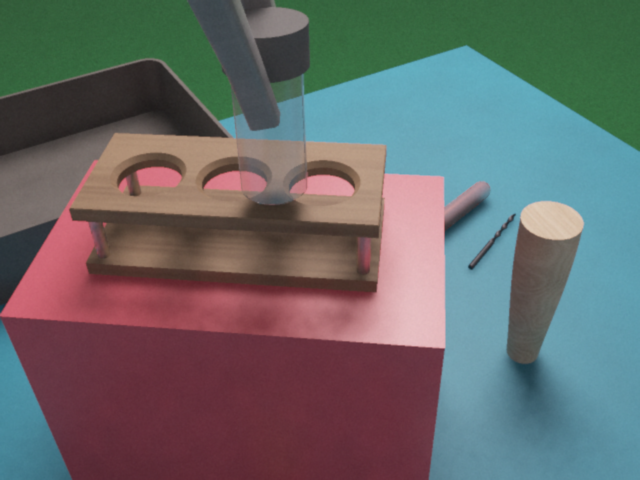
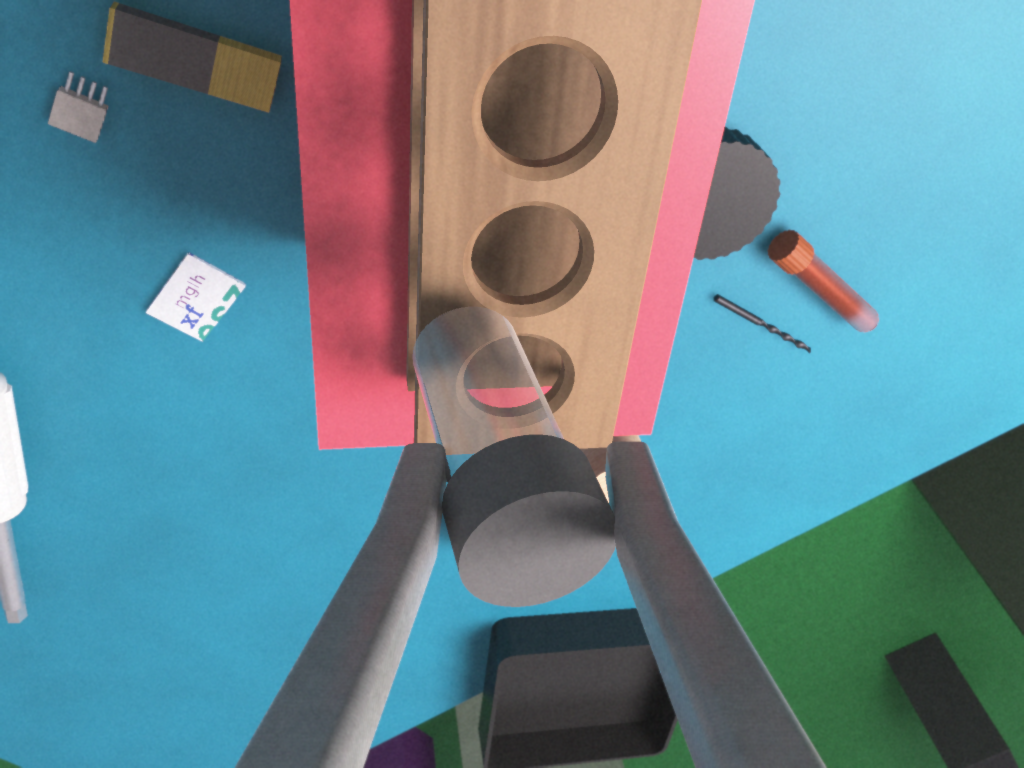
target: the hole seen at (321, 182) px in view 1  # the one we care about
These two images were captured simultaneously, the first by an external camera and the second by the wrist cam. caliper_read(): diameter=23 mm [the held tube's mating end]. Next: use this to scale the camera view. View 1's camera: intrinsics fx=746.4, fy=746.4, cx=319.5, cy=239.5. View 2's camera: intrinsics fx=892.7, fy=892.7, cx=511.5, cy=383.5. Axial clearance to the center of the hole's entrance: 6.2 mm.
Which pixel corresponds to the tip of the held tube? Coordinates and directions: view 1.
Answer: [274, 188]
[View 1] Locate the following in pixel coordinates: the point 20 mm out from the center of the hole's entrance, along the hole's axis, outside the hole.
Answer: [320, 135]
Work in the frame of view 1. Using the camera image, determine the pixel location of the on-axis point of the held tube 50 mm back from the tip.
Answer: [264, 49]
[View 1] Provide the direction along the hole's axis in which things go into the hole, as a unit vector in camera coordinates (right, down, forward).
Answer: [0.03, 0.76, 0.65]
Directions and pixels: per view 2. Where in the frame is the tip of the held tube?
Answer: [464, 349]
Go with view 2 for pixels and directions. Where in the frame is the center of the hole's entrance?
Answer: [515, 383]
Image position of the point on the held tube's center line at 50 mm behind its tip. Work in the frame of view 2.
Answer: [526, 515]
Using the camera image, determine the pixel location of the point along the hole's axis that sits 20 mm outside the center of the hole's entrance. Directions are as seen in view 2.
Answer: [530, 440]
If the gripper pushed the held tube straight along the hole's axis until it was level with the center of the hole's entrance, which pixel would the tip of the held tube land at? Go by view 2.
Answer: [461, 332]
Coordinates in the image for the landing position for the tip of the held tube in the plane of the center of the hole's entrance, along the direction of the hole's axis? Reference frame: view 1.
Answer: [275, 202]
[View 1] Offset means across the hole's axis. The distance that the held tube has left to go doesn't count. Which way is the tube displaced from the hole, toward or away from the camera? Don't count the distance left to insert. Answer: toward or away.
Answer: toward
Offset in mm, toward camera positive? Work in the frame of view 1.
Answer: 10.8 mm
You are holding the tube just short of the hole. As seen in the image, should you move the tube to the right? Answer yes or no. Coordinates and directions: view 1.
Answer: Yes
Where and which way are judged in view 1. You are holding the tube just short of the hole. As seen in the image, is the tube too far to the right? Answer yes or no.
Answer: No
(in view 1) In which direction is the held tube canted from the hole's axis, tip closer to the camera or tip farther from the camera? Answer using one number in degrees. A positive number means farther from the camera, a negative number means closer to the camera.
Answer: -5
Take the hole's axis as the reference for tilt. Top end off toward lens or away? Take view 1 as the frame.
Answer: away
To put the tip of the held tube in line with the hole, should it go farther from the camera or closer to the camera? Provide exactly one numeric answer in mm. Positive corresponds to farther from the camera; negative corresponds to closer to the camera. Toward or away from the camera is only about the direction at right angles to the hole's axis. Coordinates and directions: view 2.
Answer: 17.6
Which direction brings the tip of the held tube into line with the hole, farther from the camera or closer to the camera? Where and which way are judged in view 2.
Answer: Farther
